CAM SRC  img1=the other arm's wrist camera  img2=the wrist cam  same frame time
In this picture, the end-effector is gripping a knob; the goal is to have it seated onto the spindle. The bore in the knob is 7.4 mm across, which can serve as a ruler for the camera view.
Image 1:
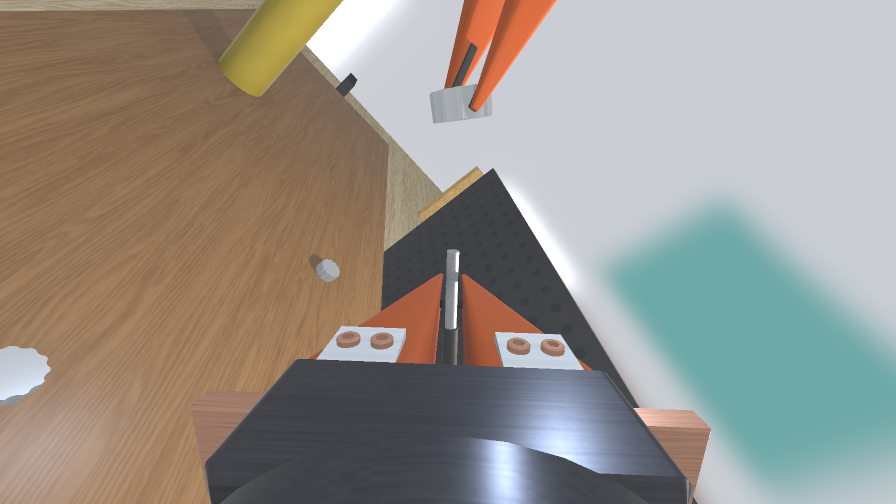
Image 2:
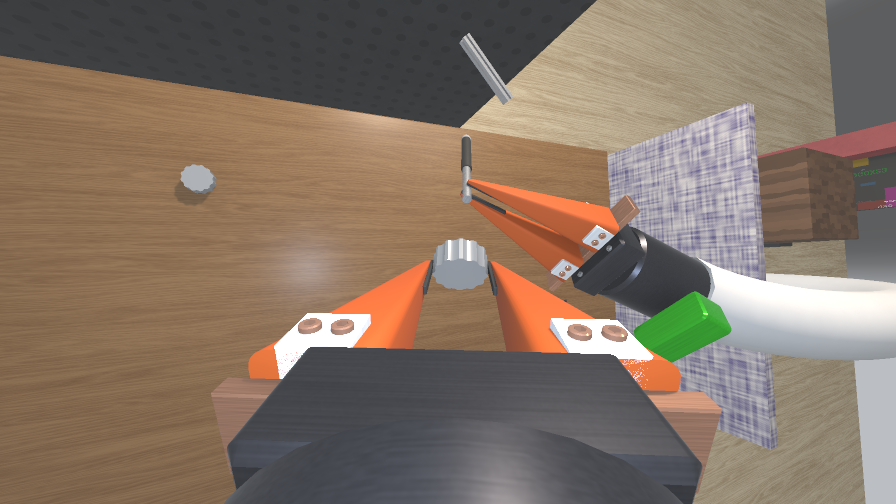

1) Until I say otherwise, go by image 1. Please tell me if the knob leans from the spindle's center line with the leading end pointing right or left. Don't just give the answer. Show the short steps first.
Leading end at [462, 119]
10 mm back along its center line: [460, 98]
If it were straight, that would be at [463, 98]
The difference has a component of 2.9 px left
At about 1.95 px/mm, that's 2.9 / 1.95 = 1.5 mm
Its tail end leans asin(1.5 / 10) = 9° that way, so its leading end points right
=> right
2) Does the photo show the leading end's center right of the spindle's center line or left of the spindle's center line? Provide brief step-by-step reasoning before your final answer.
Leading end at [462, 119], spindle at [453, 251]
Gap along the axis ≈ 70.1 mm
Pushed straight on, it lands at [457, 248]
Its miss has a component of 4.5 px right
Scale that way ≈ 1.73 px/mm
Offset = 4.5 / 1.73 = 2.6 mm
=> right
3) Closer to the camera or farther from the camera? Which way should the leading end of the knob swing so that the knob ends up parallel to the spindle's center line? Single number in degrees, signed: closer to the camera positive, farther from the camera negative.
4
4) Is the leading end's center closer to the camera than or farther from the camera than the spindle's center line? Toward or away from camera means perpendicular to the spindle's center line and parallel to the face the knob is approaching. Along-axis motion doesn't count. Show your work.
Image 1: leading end at [462, 119], spindle at [453, 251]
Image 2: leading end at [460, 255], spindle at [466, 199]
Let g be the gap along the axis, d the offset away from image 1's camera, and s the offset to the right in image 1
s ≈ 2.6 mm
In image 1 it looks 68.9 mm out along the axis: 0.96 g + 0.29 d = 68.9
In image 2 it looks -4.2 mm across the axis (right is positive): -0.87 d + 0.49 s = -4.2
Solving: g = 69.9 mm, d = 6.3 mm
=> farther
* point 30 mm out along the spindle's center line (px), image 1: [454, 198]
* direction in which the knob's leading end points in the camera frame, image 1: [0.12, 0.93, 0.36]
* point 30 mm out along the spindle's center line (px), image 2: [467, 222]
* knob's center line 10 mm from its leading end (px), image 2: [460, 269]
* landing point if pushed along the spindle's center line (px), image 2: [461, 193]
